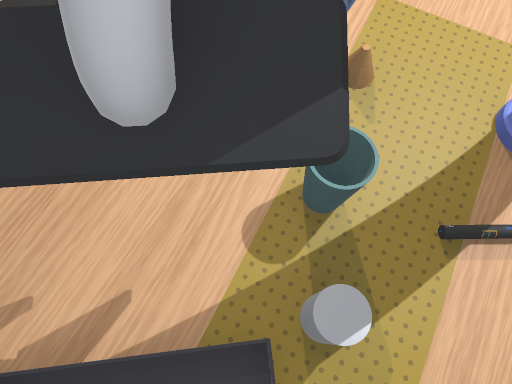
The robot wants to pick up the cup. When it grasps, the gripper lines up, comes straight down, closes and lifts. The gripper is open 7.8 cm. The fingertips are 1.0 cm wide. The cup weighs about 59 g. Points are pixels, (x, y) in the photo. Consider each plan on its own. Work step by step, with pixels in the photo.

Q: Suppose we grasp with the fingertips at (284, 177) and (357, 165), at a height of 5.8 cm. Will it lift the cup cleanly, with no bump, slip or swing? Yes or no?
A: Way in: a finger hits the cup at (370, 140).
Answer: No

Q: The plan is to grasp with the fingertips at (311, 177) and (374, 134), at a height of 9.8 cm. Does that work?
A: Way in: clear.
The fingers overlap it by 0.4 cm from their tips.
Width at the pads: 6.5 cm
Once gripped, the pads press on it head-on.
Weight: about 59 g
Center of mass: (330, 178), 0.2 cm horizontally from the middle of where it's gripped
The pads can hold that.
Answer: Yes
